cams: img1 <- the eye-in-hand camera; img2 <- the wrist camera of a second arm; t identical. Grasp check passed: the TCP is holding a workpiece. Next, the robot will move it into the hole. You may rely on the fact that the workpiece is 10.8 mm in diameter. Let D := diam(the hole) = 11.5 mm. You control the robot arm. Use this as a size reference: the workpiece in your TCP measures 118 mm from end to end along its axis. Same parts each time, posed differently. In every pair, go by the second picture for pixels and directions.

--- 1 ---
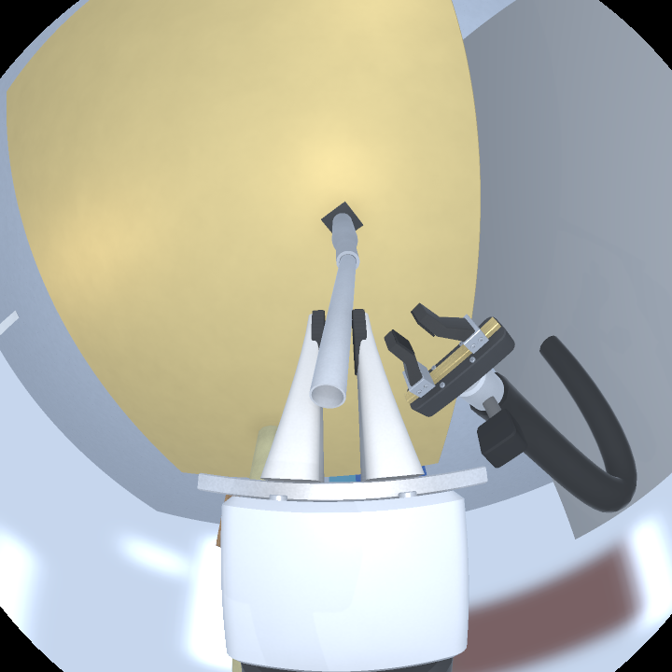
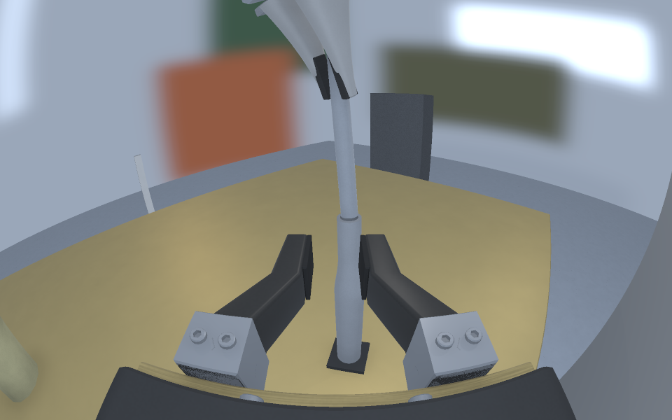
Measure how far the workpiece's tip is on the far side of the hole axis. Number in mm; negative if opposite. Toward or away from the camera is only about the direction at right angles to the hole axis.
0.2
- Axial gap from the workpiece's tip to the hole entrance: 1.2 mm

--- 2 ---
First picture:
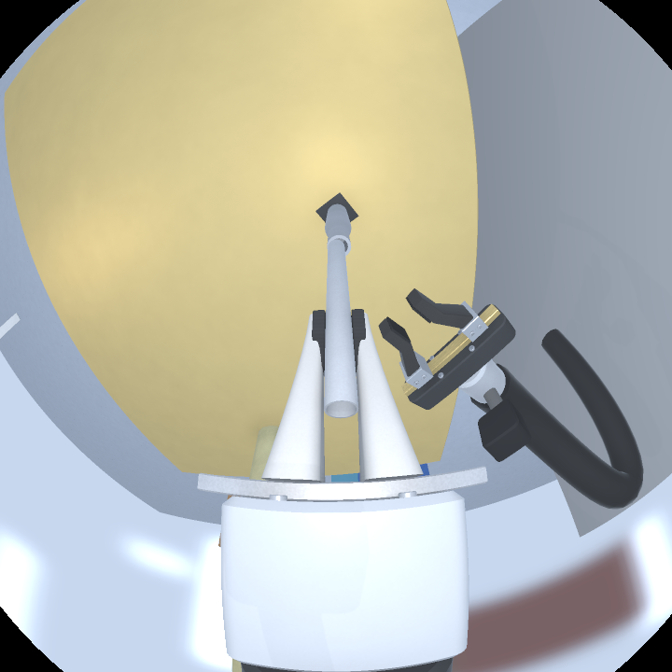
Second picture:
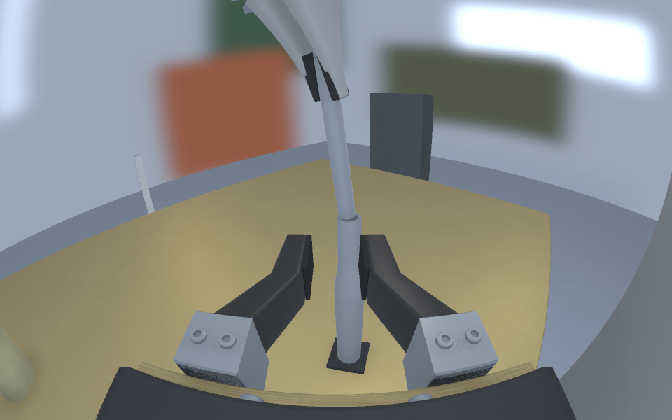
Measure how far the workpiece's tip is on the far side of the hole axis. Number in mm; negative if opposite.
1.3
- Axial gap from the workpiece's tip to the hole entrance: 0.9 mm

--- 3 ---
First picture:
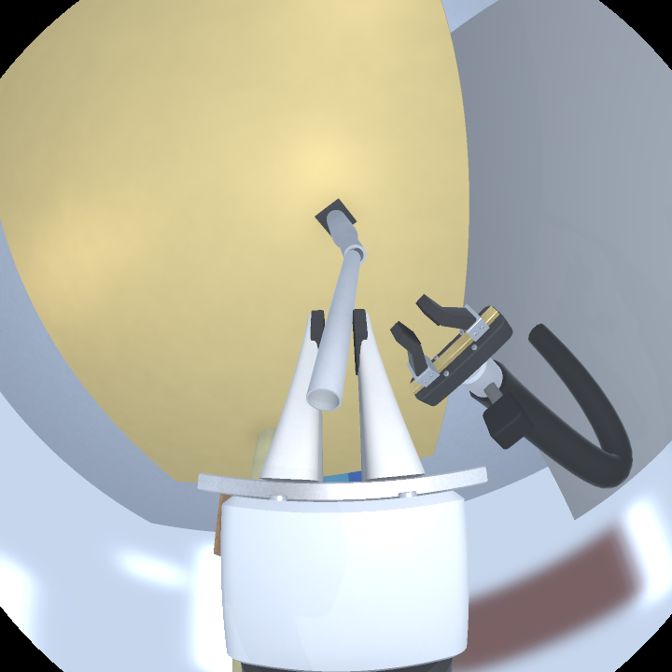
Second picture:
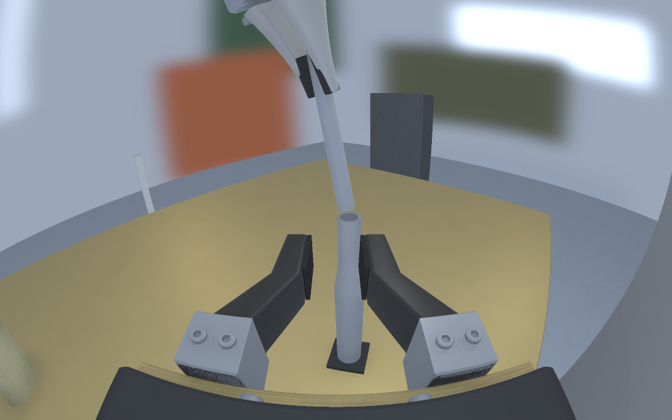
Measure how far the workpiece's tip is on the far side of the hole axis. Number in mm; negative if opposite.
2.0
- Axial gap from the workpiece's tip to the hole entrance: 4.9 mm

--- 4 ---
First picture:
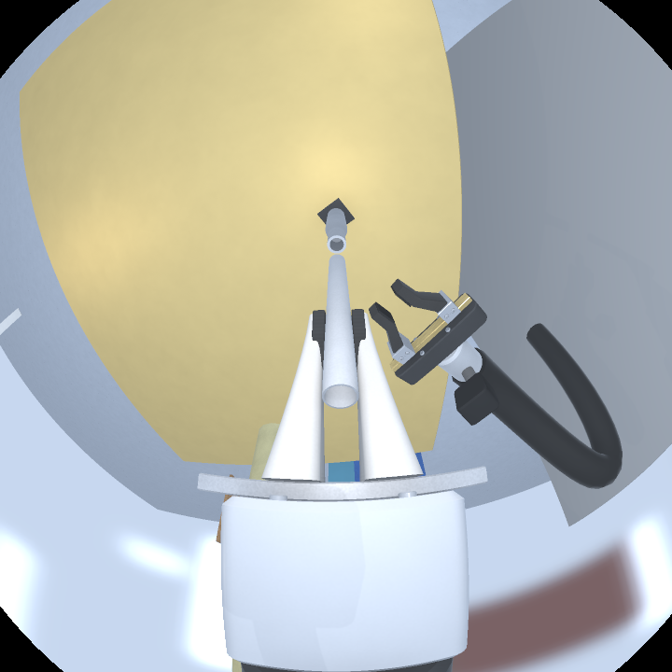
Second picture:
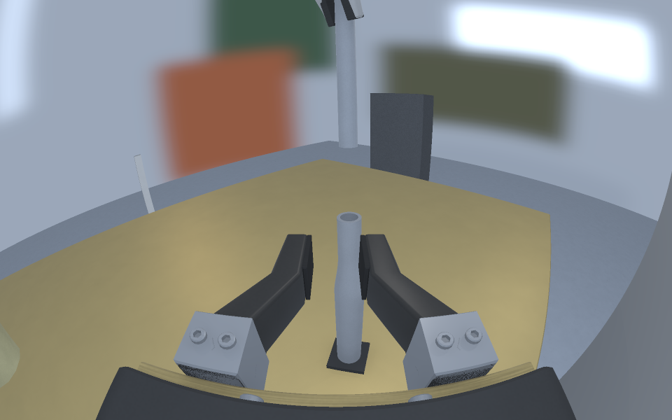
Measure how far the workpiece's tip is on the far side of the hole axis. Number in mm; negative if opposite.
0.0
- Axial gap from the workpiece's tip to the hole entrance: 44.8 mm

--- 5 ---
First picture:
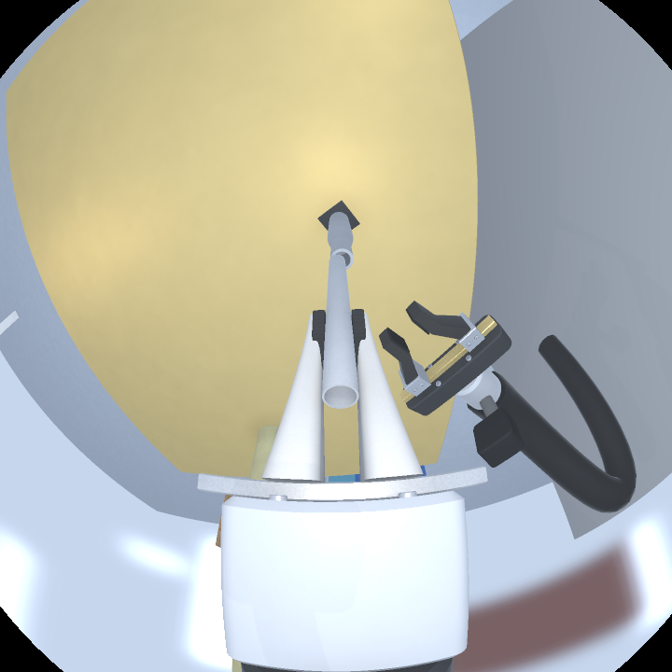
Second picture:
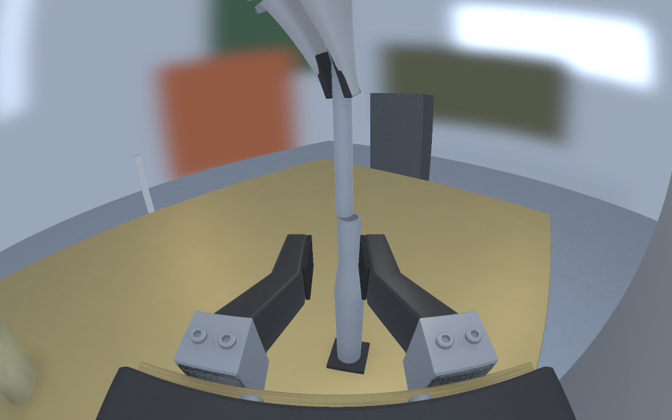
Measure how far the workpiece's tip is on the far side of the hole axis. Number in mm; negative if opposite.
1.8
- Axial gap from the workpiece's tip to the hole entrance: 1.5 mm

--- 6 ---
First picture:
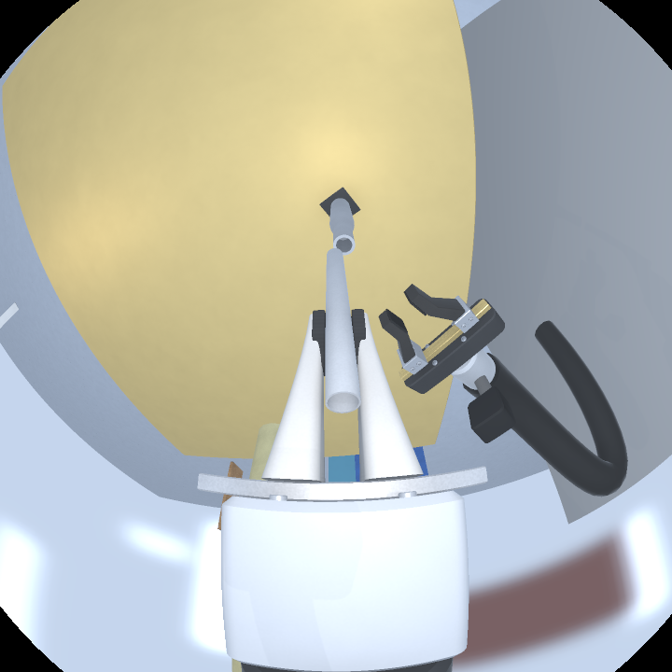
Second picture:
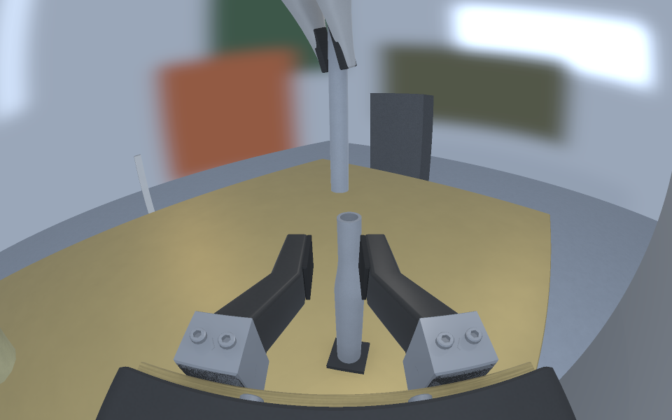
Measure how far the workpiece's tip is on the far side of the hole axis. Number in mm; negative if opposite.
4.1
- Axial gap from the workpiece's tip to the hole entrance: 16.9 mm
